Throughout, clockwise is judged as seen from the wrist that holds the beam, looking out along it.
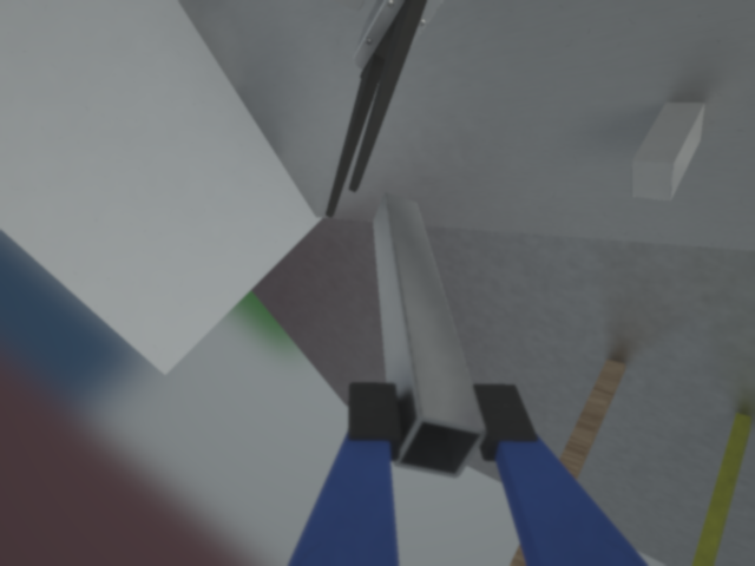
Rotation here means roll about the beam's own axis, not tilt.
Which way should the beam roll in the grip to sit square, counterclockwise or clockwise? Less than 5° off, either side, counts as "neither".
Counterclockwise

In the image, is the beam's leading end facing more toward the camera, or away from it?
Away
